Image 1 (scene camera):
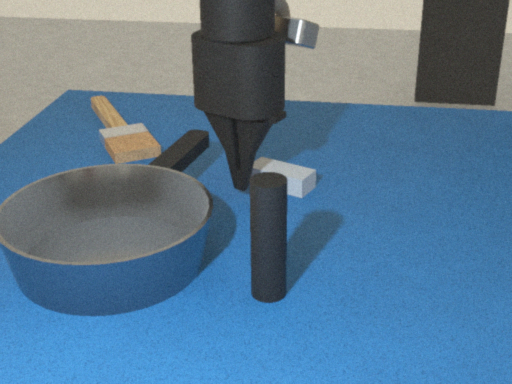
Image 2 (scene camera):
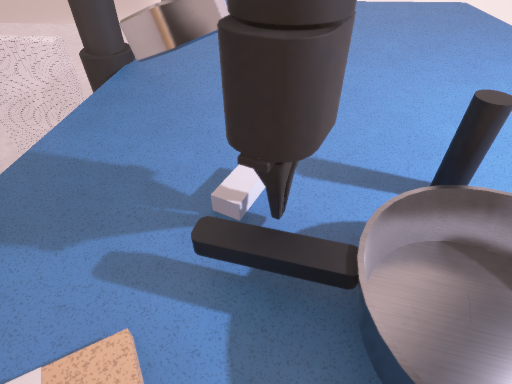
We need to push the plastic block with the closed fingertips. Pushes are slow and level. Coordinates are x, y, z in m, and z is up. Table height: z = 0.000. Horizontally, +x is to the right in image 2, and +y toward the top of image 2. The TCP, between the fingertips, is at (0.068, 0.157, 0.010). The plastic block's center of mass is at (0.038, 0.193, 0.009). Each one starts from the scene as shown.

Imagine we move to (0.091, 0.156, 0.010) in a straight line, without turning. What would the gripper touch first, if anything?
Nothing

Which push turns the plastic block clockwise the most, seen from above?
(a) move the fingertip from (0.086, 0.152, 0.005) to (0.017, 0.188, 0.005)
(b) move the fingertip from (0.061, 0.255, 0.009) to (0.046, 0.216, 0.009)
(a)

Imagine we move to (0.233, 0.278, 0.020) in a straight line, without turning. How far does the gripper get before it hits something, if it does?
All the way

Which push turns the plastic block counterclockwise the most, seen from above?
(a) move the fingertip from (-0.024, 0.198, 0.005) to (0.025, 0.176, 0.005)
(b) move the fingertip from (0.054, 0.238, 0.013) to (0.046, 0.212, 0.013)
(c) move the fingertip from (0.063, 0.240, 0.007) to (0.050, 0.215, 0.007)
(a)

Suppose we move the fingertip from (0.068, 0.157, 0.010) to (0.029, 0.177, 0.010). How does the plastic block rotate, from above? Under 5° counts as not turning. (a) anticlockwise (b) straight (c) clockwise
c

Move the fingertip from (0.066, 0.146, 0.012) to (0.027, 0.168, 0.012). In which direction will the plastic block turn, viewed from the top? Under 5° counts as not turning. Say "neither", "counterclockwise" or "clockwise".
clockwise

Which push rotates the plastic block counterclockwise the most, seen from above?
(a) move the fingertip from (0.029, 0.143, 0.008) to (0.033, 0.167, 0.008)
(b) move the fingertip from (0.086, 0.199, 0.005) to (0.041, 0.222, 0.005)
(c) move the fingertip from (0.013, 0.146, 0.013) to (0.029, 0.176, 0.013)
(b)

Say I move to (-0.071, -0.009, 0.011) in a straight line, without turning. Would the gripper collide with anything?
Yes.

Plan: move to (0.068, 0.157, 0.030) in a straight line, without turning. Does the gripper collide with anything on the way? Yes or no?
No
